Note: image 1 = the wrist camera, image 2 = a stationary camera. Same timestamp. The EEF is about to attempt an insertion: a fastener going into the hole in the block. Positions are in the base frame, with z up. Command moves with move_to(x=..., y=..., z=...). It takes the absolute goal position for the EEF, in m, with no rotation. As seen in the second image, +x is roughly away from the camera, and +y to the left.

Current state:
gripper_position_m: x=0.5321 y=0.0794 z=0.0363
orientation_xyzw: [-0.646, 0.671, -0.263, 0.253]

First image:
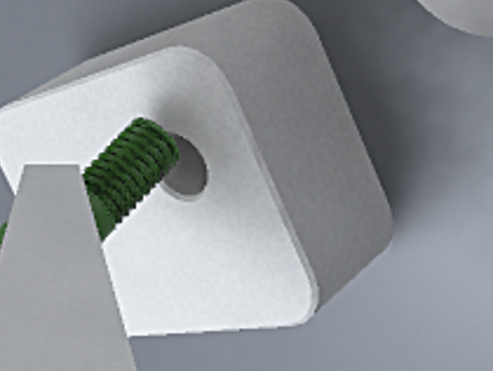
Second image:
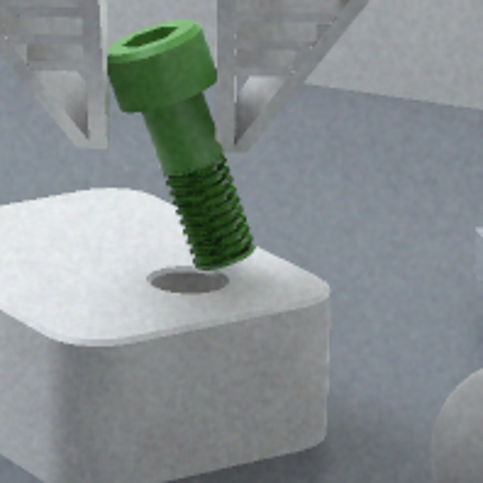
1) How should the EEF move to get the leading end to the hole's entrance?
move_to(x=0.5304, y=0.0839, z=0.0340)
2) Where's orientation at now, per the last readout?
[-0.646, 0.671, -0.263, 0.253]
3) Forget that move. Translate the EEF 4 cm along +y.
move_to(x=0.5321, y=0.1194, z=0.0363)
